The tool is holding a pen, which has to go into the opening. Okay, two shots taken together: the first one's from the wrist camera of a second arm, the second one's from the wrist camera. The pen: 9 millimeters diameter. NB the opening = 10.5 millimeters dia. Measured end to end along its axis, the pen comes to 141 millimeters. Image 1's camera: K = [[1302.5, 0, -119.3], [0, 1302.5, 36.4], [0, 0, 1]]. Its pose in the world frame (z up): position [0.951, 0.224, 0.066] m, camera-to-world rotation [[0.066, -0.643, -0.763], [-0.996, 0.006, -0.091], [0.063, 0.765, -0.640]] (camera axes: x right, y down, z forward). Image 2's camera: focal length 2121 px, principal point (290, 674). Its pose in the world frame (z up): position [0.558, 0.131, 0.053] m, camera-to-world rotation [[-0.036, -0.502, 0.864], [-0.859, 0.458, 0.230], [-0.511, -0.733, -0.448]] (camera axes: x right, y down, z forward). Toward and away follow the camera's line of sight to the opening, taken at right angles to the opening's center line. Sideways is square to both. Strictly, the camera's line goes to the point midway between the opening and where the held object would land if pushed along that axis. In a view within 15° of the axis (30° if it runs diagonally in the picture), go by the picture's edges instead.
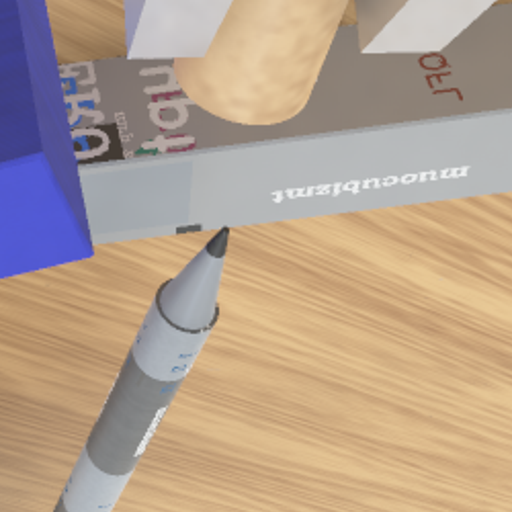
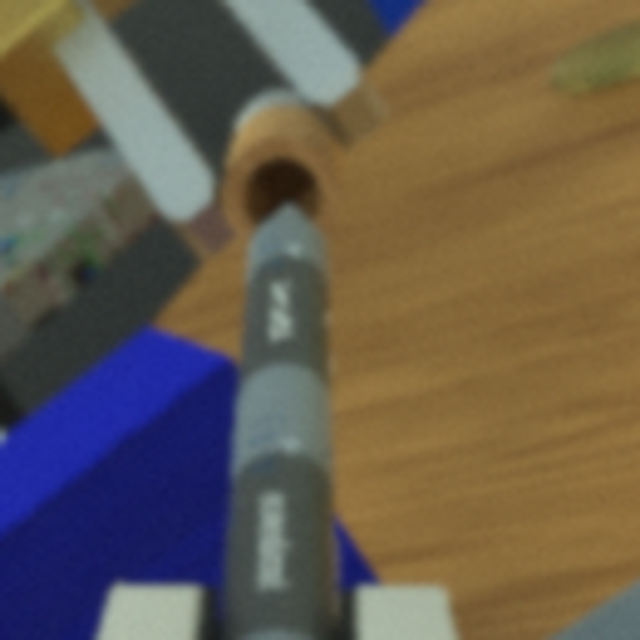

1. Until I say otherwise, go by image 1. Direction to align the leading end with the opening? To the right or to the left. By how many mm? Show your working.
Leading end at (226, 229), opening at (241, 75)
Gap along the axis ≈ 25.4 mm
Pushed straight in, it lands at (278, 93)
Its miss has a component of 41.5 px to the right
Scale that way ≈ 8.86 px/mm
Offset = 41.5 / 8.86 = 4.7 mm
Final answer: 4.7 mm left

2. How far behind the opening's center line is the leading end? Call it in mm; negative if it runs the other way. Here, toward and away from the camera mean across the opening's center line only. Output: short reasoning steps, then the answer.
Image 1: leading end at (226, 229), opening at (241, 75)
Image 2: leading end at (289, 204), opening at (282, 197)
Let g be the gap along the axis, d the offset away from image 1's camera, and s the offset to the right in image 1
s ≈ 4.7 mm
In image 1 it looks 19.6 mm out along the axis: 0.74 g - 0.67 d + 0.01 s = 19.6
In image 2 it looks 1.0 mm across the axis (right is positive): 0.92 d + 0.4 s = 1.0
Solving: g = 25.6 mm, d = -1.0 mm
Final answer: -1.0

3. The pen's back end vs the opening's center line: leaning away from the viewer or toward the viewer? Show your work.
Leading end at (226, 229)
50 mm back along its center line: (135, 406)
If it were straight, that would be at (149, 428)
The difference has a component of 13.7 px away from the viewer
At about 5.42 px/mm, that's 13.7 / 5.42 = 2.5 mm
Its back end leans asin(2.5 / 50) = 3° that way, so its leading end points toward the viewer
Final answer: away

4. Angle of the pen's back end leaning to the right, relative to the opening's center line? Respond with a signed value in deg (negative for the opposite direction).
-4
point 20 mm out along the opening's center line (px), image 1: (202, 184)
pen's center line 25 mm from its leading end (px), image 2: (288, 270)
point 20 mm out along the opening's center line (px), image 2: (278, 231)
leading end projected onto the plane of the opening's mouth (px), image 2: (293, 163)
